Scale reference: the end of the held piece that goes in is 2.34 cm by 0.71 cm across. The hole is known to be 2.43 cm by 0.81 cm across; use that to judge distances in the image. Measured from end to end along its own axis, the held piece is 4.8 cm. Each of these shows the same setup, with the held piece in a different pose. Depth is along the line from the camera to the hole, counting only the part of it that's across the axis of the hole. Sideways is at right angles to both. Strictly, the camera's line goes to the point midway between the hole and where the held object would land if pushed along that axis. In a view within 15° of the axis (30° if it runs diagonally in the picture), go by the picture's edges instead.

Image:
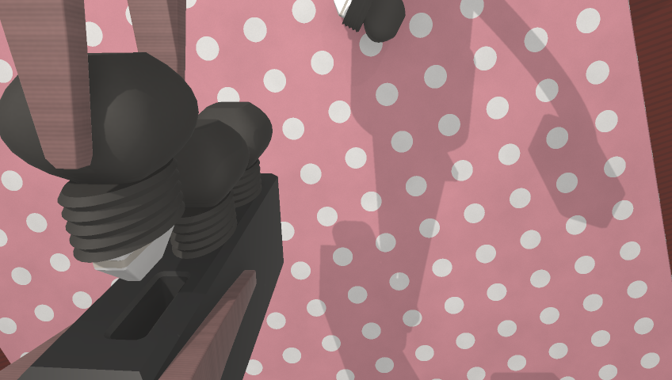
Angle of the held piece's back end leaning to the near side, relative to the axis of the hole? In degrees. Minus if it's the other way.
0
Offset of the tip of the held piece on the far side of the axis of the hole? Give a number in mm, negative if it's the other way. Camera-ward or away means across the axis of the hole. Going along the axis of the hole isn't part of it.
-0.1
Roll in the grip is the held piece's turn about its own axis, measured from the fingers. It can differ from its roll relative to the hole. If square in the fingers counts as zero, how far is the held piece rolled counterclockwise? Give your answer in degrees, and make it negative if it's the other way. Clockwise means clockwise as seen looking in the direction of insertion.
0
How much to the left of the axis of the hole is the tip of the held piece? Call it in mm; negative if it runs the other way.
-0.1
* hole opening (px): x=152, y=301
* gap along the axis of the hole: 9.5 mm

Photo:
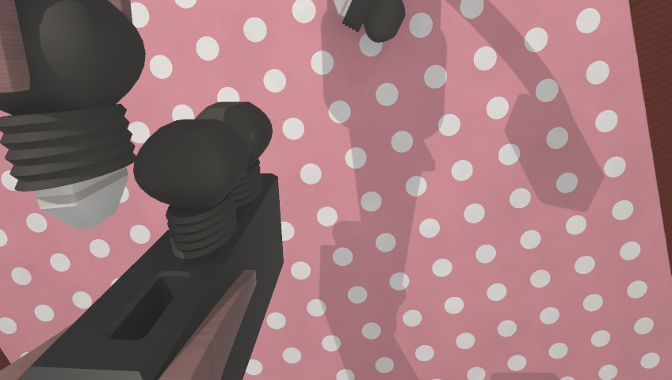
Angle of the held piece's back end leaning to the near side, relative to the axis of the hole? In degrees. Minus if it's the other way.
-7
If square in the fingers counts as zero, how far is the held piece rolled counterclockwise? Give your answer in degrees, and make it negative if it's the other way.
6
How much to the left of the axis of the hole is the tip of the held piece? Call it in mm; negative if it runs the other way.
6.9
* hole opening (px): x=152, y=301
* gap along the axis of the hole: 22.7 mm

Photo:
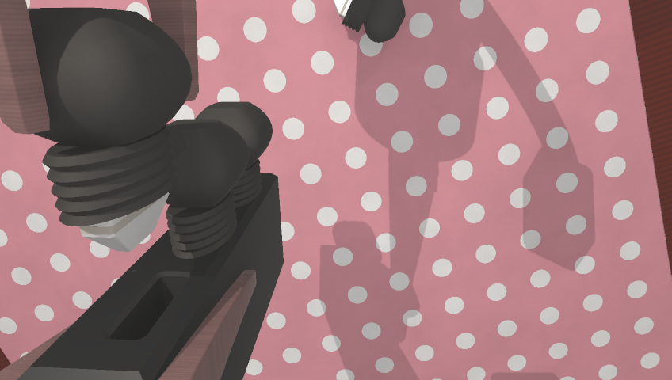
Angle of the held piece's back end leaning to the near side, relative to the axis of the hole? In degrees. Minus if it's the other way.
0
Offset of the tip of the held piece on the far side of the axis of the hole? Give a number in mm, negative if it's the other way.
0.2
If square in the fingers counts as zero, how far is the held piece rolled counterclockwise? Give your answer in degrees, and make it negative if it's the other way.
17
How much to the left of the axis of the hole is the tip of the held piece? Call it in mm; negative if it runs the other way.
0.4
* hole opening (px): x=152, y=301
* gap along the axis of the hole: 17.1 mm

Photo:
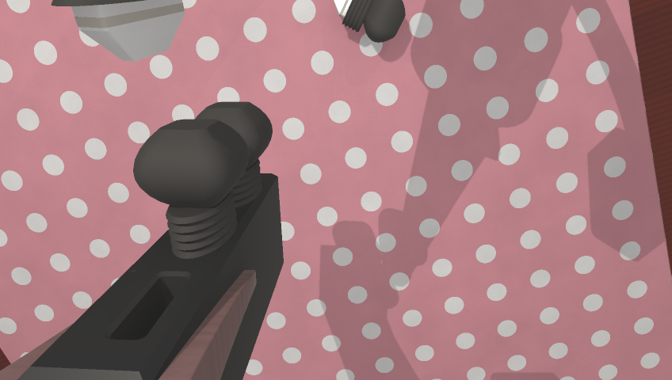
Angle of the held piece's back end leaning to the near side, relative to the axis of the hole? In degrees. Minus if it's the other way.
9
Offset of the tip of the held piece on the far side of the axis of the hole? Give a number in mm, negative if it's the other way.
7.1
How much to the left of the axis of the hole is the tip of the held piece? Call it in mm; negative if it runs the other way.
-8.8
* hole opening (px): x=152, y=301
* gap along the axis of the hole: 56.8 mm

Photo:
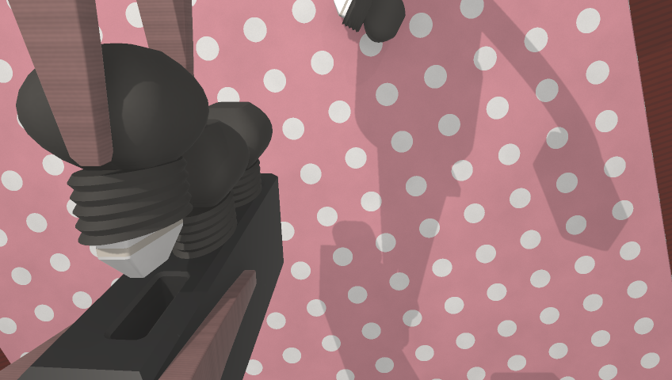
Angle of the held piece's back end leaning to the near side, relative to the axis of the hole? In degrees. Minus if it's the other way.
-9
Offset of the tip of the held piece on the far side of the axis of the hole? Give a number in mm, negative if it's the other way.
-2.8
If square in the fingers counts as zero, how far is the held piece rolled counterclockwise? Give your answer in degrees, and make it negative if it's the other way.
0
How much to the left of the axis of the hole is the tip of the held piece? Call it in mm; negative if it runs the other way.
-1.0
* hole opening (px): x=152, y=301
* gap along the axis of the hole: 10.7 mm

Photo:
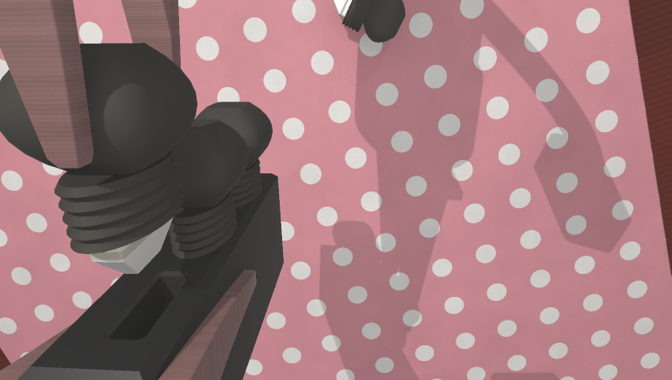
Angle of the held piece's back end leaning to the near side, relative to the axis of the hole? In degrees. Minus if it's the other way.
0
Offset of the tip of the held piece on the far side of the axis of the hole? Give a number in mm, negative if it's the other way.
0.0
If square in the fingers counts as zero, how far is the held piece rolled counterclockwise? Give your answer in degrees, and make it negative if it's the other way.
0
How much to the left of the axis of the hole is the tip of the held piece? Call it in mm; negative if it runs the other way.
0.0
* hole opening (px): x=152, y=301
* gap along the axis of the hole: 11.4 mm

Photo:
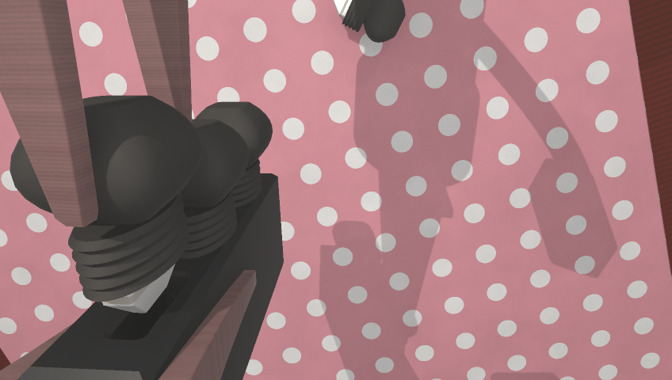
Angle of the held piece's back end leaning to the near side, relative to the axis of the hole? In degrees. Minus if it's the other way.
0
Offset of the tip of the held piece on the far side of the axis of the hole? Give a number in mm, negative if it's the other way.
0.3
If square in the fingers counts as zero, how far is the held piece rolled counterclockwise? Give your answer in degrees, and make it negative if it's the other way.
5
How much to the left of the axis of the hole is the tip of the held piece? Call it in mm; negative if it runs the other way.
0.2
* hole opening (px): x=152, y=301
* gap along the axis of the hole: 0.7 mm

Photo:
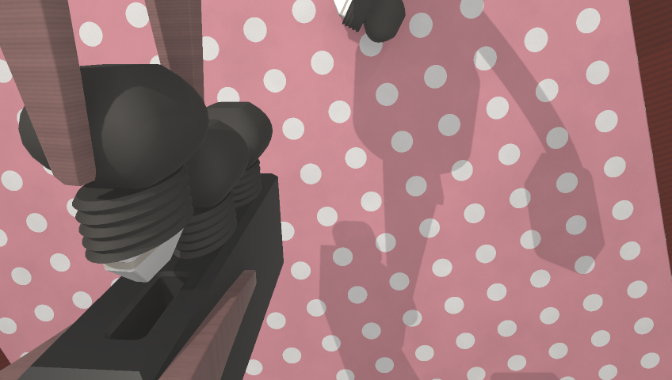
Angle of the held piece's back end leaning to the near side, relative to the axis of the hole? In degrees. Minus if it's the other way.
0
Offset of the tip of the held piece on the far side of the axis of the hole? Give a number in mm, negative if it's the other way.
2.4
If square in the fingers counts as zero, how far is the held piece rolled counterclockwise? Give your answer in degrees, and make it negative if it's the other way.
8
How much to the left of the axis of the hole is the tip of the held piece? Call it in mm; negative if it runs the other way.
-1.8
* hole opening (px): x=152, y=301
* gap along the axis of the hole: 7.1 mm
